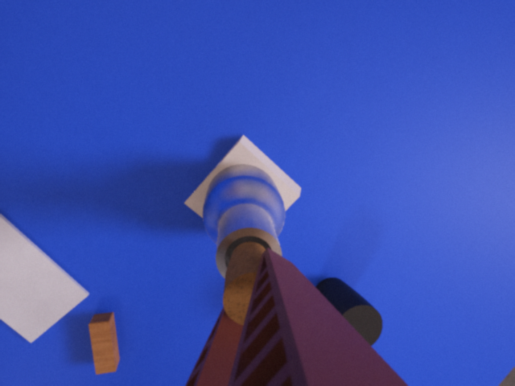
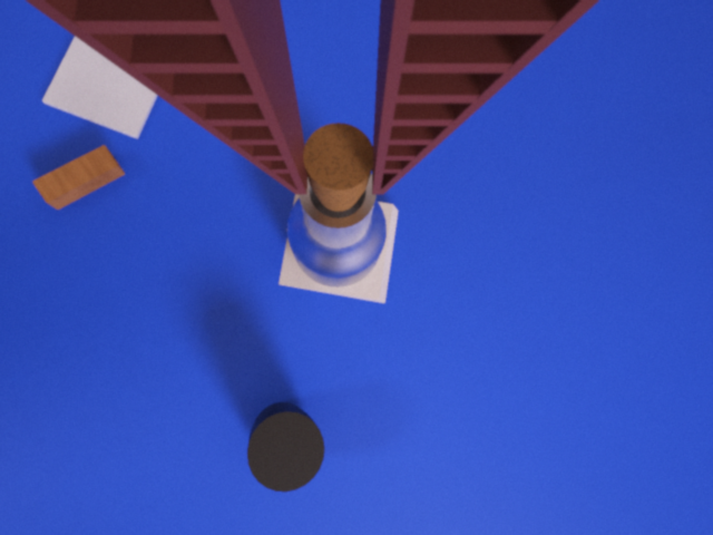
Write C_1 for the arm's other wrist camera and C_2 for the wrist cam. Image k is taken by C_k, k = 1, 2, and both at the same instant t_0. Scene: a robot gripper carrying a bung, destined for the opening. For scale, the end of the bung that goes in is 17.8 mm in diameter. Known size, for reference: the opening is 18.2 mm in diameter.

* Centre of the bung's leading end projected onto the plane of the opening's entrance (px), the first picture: (249, 258)
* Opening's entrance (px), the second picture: (337, 190)
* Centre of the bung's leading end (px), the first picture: (249, 258)
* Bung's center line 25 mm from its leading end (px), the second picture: (338, 158)
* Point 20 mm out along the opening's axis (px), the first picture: (252, 288)
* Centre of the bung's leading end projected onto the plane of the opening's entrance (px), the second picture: (338, 191)
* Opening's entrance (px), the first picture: (249, 258)
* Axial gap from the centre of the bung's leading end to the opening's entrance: 0.2 mm
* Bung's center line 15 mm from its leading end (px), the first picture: (252, 279)
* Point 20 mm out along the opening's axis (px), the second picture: (338, 165)
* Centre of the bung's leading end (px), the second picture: (338, 191)

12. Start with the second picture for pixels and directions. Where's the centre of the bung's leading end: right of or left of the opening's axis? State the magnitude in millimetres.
Right, 0.2 mm
